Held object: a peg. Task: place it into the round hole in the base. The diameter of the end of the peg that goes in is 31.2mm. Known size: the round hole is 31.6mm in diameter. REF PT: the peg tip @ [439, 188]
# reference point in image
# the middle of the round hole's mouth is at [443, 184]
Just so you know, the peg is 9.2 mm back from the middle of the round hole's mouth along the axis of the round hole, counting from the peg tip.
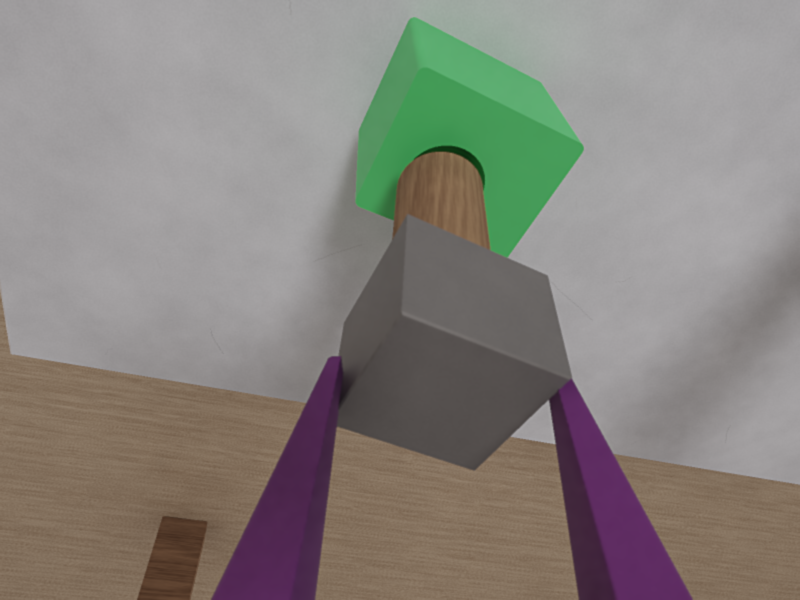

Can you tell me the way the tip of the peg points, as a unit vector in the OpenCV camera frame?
[0.04, -0.65, 0.76]

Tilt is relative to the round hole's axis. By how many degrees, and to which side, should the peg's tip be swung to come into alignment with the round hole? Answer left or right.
5 degrees, left

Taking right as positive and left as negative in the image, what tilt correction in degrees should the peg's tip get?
-5°

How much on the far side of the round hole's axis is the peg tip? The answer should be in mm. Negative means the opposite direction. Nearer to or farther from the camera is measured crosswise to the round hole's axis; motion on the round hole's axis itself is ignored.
-3.6

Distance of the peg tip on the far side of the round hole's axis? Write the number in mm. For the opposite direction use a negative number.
-3.6

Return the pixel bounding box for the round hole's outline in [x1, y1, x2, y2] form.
[402, 145, 484, 219]

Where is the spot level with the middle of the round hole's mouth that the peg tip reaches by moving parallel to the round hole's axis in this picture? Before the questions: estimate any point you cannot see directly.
[437, 176]

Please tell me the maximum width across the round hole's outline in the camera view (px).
83

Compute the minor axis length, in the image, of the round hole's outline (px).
73

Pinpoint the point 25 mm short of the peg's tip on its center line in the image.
[440, 226]

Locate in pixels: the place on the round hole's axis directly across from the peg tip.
[446, 195]

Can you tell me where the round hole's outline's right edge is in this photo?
[484, 175]

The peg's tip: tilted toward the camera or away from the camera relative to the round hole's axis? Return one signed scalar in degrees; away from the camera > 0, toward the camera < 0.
-1

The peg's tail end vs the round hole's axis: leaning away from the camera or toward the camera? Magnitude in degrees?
1° away

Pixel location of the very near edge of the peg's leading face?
[432, 155]
